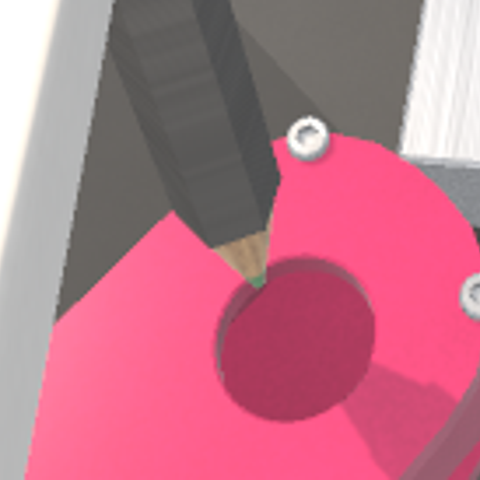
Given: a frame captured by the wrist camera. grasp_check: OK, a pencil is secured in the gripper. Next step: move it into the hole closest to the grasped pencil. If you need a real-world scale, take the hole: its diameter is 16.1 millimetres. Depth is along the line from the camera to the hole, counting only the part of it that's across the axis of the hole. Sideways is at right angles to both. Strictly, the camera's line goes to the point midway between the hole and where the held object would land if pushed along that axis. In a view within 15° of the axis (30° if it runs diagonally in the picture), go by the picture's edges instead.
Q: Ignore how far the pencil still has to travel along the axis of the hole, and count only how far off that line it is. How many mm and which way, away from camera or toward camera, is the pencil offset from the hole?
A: 3.9 mm away from the camera.
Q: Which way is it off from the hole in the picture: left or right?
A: Left
